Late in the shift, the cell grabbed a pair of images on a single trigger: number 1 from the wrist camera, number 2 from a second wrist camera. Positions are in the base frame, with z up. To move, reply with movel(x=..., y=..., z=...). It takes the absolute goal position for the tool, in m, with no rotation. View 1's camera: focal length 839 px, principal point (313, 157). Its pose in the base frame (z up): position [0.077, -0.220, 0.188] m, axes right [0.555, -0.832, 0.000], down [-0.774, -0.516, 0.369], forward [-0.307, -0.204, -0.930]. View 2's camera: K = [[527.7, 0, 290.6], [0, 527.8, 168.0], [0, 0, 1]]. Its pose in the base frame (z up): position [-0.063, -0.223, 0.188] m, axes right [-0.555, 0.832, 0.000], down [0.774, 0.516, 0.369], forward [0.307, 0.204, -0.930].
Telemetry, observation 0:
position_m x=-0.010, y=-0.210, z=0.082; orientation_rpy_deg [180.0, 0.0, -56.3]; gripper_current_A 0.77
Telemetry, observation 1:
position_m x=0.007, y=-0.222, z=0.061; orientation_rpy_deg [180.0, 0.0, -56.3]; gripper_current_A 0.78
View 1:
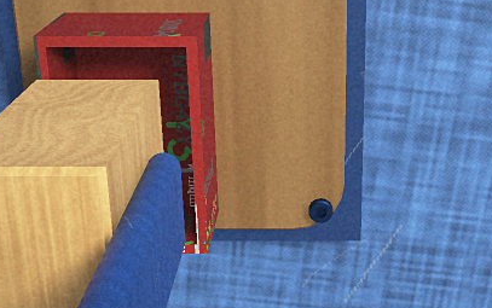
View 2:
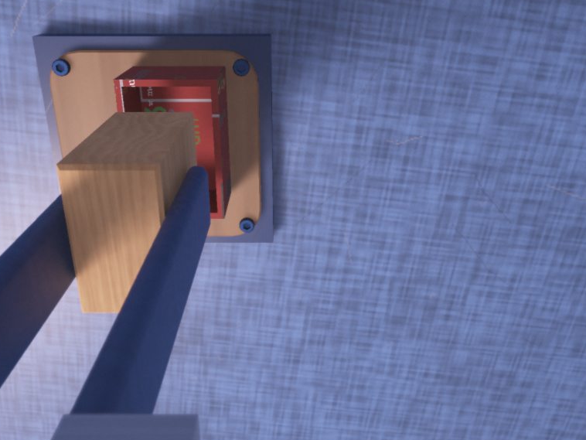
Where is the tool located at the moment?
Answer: x=0.007, y=-0.222, z=0.061
